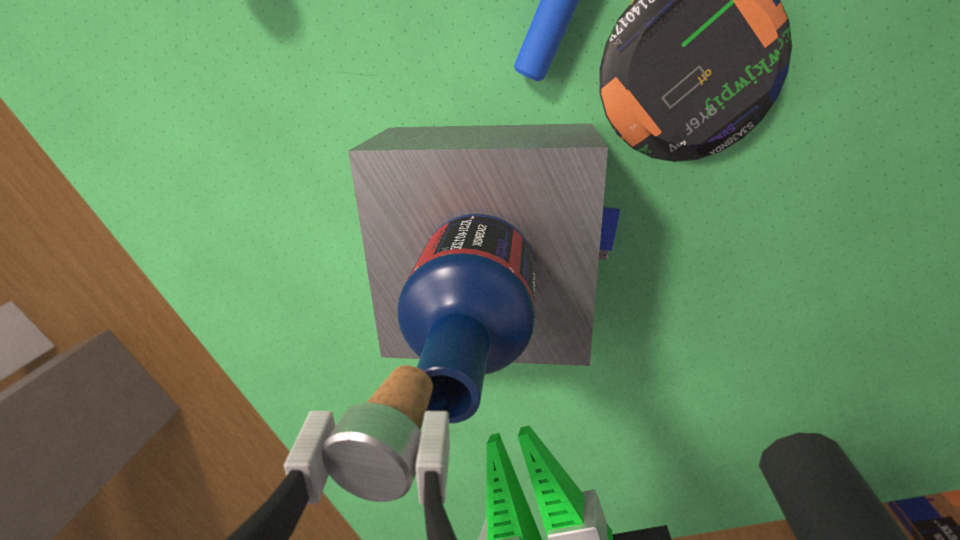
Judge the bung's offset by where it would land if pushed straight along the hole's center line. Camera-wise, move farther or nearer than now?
Farther

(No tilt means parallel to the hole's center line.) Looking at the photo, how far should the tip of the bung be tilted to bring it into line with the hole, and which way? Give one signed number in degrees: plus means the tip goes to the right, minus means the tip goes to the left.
-6.1°

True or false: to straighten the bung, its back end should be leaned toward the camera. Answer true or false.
true

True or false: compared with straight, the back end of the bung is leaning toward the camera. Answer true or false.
false

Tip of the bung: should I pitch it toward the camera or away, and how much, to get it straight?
Away, 3.9°

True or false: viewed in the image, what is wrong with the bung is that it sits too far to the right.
False

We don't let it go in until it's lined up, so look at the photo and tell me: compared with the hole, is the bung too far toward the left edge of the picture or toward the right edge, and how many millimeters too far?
Toward the left edge, 10.7 mm
